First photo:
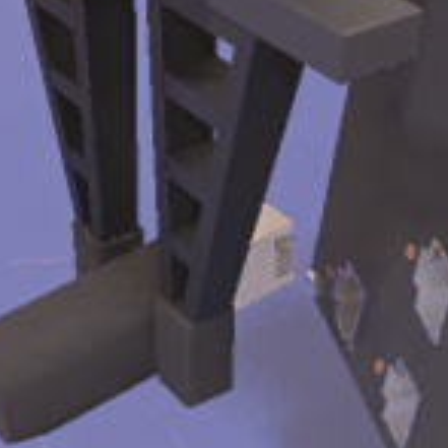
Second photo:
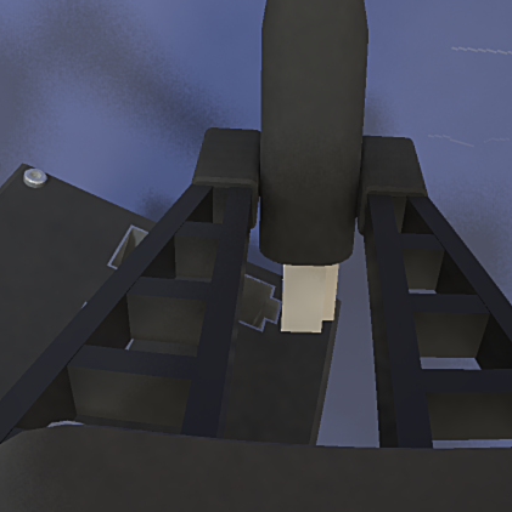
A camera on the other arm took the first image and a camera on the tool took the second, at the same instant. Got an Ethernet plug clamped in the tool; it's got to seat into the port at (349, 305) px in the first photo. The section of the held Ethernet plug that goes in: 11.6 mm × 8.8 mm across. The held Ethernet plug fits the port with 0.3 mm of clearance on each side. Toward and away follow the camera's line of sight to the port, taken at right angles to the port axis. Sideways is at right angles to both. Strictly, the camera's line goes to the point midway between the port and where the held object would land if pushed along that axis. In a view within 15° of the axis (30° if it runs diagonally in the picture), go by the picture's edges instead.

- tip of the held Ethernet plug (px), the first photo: (282, 240)
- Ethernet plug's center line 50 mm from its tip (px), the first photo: (18, 378)
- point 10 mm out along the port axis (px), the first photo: (292, 312)
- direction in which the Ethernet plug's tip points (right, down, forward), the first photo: [0.83, -0.45, 0.33]
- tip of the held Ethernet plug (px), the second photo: (300, 311)
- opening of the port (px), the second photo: (249, 300)
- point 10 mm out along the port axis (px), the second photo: (268, 265)
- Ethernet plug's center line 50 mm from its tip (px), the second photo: (314, 24)
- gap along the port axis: 10.5 mm
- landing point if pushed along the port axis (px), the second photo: (278, 348)
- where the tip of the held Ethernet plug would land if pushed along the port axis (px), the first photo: (343, 233)

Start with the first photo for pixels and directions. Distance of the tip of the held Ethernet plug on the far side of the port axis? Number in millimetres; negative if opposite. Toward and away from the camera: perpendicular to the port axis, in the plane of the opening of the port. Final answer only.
-0.5

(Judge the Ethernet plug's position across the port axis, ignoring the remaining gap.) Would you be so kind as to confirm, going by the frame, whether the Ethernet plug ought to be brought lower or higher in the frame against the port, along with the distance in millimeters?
Lower, 11.8 mm

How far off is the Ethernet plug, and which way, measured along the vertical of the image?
11.8 mm toward the top

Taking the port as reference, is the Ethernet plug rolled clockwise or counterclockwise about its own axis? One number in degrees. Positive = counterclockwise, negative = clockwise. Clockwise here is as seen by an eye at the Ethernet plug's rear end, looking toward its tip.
7

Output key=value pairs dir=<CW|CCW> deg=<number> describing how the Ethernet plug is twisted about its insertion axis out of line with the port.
dir=CCW deg=7

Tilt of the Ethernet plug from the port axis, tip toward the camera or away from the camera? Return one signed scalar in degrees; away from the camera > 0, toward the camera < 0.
11

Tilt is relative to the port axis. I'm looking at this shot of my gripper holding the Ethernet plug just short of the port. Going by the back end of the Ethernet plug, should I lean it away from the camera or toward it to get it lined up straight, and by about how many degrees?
Away from the camera, 11°
